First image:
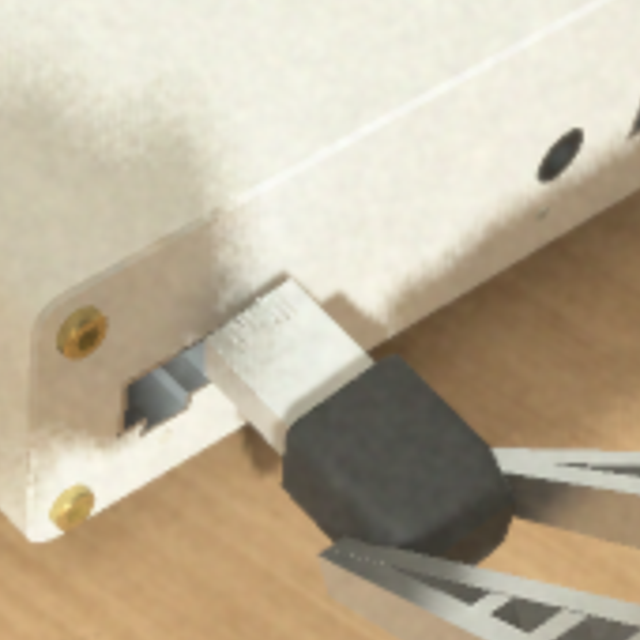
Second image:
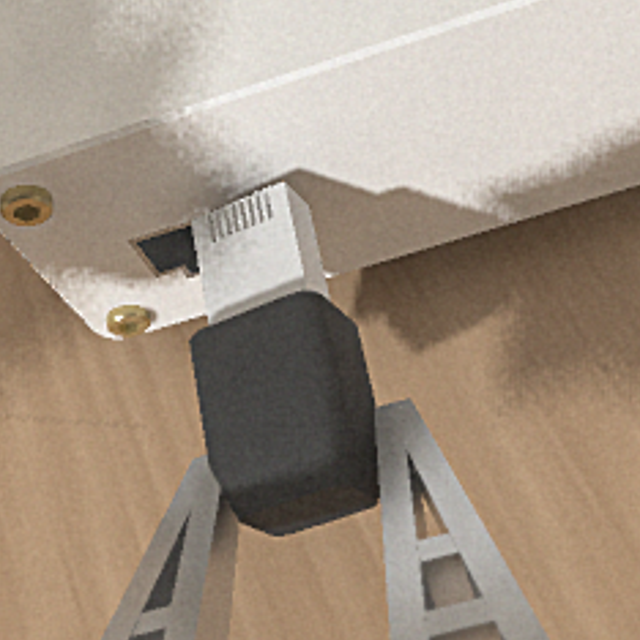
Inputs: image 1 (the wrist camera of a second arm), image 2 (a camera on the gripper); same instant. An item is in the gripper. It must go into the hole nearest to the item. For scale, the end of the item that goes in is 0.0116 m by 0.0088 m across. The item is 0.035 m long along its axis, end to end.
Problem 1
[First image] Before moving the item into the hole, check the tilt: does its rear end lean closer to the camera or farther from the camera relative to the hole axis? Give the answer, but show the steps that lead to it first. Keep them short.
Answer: Tip at (245, 325)
30 mm back along its center line: (431, 518)
If it were straight, that would be at (437, 505)
The difference has a component of 5.6 px farther from the camera
At about 3.46 px/mm, that's 5.6 / 3.46 = 1.6 mm
Its rear end leans asin(1.6 / 30) = 3° that way, so its tip points closer to the camera
Answer: Farther

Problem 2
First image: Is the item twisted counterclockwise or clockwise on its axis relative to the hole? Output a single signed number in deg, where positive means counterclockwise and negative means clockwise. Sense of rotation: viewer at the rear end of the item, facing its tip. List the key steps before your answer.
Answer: Across its tip, its midline runs from (203, 355) to (288, 295)
Matched to the hole, that would run from (203, 349) to (287, 301)
So it's rolled about 10° counterclockwise
Answer: 10

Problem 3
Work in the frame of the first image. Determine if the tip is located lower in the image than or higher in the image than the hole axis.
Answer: Higher
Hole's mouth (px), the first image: (169, 382)
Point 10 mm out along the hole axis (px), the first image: (228, 440)
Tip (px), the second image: (250, 212)
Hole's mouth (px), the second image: (196, 242)
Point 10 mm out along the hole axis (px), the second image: (207, 314)
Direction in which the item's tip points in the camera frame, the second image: [-0.19, -0.88, 0.45]
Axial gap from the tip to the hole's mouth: 2.2 mm
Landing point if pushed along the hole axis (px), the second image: (247, 196)
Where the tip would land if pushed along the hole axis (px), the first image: (232, 312)

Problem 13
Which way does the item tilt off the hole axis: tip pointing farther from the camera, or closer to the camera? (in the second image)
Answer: Closer

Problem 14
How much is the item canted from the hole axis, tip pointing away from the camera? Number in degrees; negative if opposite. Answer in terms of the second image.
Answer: -4
